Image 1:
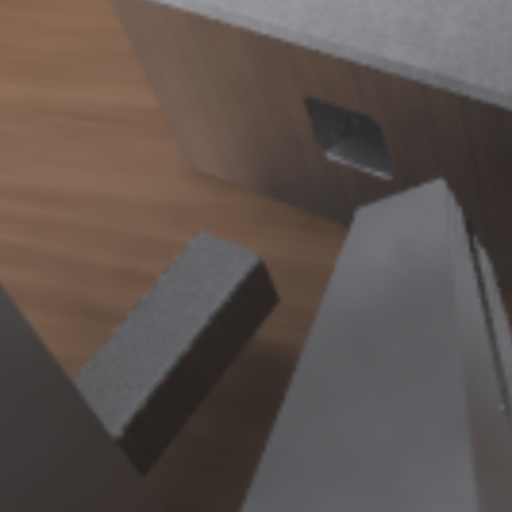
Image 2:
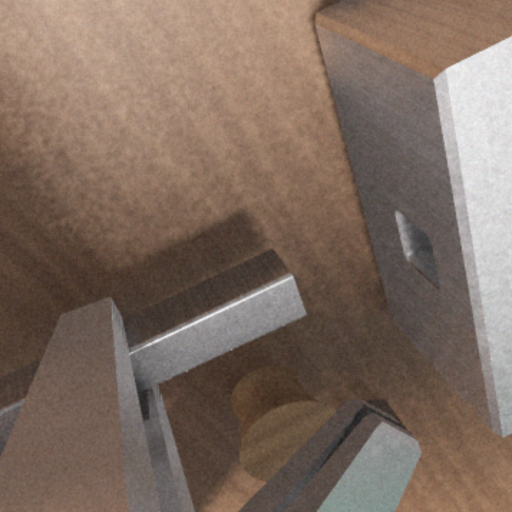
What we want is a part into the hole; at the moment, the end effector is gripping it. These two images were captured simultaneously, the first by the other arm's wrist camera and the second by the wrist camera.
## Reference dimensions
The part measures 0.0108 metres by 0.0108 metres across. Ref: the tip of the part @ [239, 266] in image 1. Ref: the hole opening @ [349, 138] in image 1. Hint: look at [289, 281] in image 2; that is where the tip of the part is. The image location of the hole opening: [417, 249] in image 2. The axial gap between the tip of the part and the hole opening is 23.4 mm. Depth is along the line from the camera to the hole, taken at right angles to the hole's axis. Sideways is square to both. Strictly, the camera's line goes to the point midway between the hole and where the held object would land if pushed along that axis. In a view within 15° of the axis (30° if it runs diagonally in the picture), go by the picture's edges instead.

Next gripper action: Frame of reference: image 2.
Shift the part 5 mm toward the bottom of the picture and 1 mm nearer to the camera. Then slide it straight in.
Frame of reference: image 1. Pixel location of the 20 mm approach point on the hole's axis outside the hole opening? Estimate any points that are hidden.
[267, 240]
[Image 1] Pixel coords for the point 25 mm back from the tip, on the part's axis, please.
[120, 414]
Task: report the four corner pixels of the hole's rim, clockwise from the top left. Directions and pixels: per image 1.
[304, 96], [377, 120], [393, 179], [323, 155]
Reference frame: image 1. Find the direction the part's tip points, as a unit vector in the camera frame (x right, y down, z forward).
[0.49, -0.70, 0.52]
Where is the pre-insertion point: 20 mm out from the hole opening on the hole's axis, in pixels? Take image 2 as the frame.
[317, 296]
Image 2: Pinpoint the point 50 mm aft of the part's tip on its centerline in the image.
[55, 391]
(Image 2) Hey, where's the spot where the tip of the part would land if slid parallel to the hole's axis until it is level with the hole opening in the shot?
[404, 227]
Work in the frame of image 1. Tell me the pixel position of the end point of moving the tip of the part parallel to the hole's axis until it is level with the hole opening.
[335, 148]
